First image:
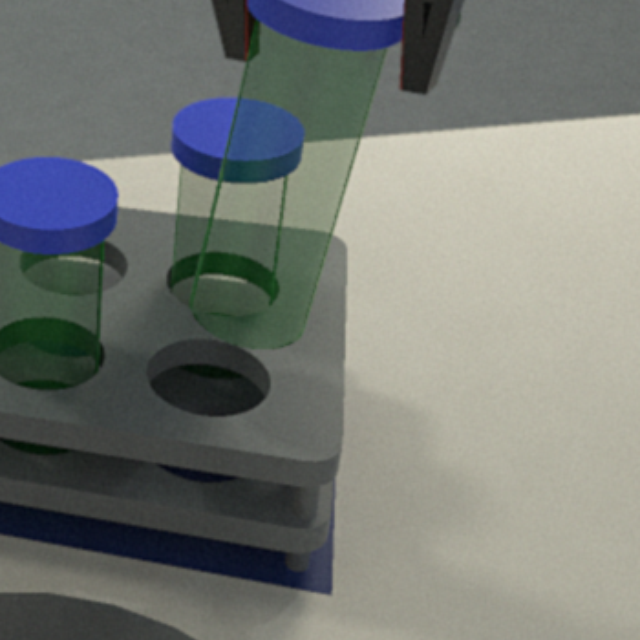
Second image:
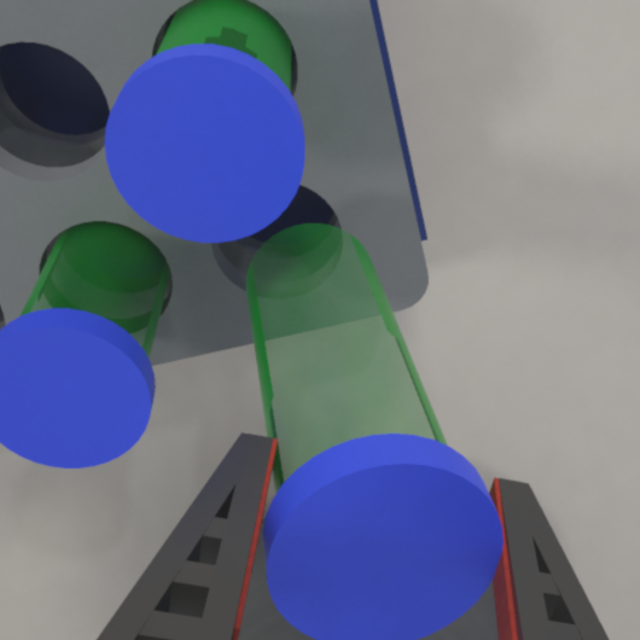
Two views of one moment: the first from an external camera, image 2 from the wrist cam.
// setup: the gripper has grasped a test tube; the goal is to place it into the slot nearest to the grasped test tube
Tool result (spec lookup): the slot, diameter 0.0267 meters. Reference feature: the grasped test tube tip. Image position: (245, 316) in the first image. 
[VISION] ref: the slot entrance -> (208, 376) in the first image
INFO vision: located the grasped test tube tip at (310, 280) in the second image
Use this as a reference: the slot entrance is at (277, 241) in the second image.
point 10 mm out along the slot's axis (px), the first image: (211, 340)
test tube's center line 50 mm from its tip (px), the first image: (300, 111)
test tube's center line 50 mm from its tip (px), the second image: (352, 433)
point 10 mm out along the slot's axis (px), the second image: (276, 264)
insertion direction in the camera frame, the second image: [-0.08, -0.51, 0.85]
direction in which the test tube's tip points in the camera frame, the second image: [-0.19, -0.48, 0.86]
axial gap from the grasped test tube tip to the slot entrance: 1.8 cm
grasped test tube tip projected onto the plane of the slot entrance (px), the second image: (309, 238)
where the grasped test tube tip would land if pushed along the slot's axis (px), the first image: (238, 383)
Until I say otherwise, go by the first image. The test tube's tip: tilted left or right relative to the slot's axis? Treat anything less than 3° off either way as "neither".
left
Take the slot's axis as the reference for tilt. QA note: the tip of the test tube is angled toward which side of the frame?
Left
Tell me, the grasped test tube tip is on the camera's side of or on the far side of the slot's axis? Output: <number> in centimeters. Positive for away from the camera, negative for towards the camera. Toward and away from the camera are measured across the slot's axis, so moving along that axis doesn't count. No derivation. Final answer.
-0.1
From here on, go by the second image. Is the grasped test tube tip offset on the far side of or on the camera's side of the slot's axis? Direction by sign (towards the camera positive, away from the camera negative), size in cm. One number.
0.1
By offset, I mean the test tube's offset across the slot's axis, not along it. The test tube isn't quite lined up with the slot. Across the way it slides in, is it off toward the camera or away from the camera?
toward
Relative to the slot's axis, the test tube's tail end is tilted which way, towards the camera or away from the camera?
towards
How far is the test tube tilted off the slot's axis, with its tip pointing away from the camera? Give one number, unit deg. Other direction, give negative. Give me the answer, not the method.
2
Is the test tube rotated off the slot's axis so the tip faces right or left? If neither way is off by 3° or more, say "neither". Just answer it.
left
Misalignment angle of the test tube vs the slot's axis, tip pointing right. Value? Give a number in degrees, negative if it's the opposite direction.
-6
